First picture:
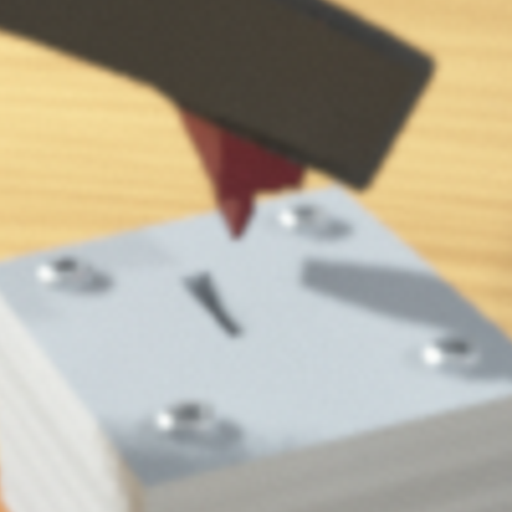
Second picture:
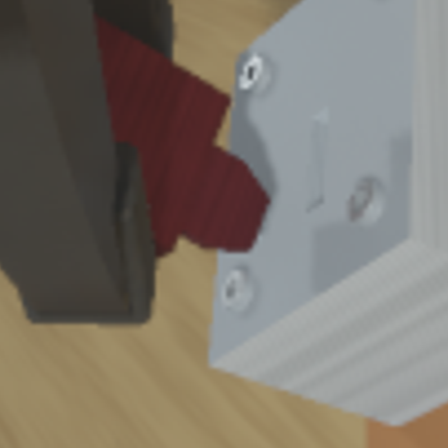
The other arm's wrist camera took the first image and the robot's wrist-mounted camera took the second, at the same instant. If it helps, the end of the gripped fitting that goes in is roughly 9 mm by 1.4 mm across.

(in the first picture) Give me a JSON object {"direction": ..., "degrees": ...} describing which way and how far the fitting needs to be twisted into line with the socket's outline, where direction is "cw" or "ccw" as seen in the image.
{"direction": "ccw", "degrees": 8}

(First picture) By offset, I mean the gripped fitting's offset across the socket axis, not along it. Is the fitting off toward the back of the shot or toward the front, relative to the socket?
Toward the back

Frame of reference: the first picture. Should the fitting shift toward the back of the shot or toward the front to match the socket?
Toward the front

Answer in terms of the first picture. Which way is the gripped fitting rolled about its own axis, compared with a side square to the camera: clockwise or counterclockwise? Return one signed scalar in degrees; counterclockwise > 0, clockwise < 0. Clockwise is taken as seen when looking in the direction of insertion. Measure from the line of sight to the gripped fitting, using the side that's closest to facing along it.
17

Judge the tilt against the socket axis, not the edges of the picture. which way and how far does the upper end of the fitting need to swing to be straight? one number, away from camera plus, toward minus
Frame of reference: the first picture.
+10°

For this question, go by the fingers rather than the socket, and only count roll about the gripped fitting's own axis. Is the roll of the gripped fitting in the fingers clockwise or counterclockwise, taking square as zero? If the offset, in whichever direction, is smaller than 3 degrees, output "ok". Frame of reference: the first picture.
clockwise

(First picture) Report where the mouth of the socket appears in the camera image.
[219, 303]

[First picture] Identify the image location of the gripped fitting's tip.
[227, 219]

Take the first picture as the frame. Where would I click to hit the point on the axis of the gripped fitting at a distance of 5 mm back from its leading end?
[230, 166]

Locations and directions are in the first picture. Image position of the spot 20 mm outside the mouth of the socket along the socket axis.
[208, 54]

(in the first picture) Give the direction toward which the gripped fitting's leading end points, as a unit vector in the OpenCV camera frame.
[0.02, 0.65, 0.76]

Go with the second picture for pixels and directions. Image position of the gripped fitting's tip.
[259, 225]

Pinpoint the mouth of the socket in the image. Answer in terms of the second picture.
[317, 159]

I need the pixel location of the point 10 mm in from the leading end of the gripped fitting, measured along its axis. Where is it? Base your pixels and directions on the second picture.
[165, 171]

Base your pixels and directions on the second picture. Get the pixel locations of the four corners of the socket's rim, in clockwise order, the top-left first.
[312, 118], [328, 105], [323, 202], [306, 214]

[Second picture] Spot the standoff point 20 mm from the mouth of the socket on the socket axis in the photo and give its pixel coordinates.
[122, 81]

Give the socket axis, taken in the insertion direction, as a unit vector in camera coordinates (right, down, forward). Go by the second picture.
[0.83, 0.28, 0.48]

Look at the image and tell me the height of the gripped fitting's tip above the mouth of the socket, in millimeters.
3 mm

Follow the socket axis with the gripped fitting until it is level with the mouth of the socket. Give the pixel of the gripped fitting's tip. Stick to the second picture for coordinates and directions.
[291, 237]

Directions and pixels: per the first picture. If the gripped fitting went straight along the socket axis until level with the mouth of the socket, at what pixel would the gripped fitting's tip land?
[229, 257]

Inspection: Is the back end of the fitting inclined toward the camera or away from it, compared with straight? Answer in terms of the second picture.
The back end is inclined 6° away from the camera.

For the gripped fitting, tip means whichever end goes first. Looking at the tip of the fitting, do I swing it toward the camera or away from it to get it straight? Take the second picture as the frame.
Away

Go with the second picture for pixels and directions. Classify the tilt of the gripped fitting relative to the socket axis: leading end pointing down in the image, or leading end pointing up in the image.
down

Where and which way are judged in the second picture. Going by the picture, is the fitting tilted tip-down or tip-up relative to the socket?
tip-down
